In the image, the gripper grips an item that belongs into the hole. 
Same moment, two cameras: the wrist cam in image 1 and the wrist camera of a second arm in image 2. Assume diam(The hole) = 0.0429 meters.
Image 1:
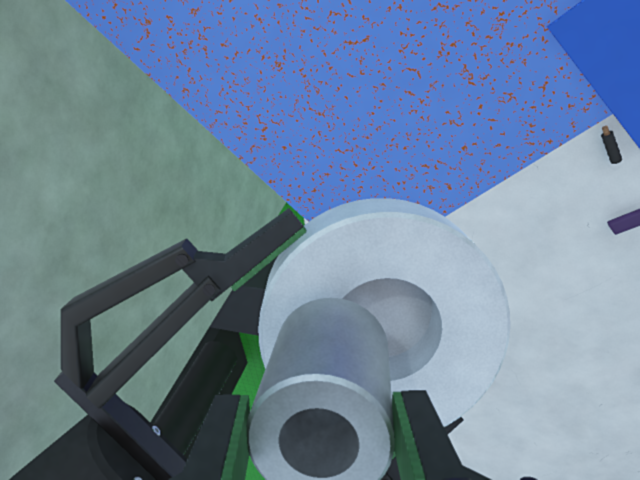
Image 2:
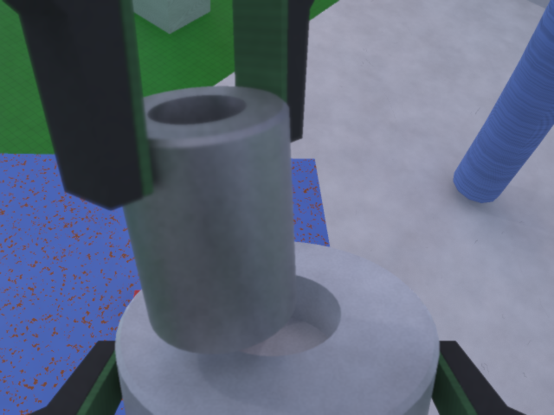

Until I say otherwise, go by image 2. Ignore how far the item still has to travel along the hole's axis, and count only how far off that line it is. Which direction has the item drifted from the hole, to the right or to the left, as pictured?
It has drifted to the left.
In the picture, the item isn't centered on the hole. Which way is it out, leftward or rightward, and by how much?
Leftward, 14.1 mm
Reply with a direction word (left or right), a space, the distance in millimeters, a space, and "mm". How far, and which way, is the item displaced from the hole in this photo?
left 14.1 mm
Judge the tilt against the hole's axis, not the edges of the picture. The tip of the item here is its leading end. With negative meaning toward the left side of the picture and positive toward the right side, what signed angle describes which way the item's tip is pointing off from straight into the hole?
+4°
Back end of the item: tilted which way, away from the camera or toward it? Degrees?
Toward the camera, 4°
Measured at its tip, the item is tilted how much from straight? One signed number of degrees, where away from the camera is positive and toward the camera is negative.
+4°
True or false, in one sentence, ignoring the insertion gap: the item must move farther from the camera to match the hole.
True, it must move farther from the camera.
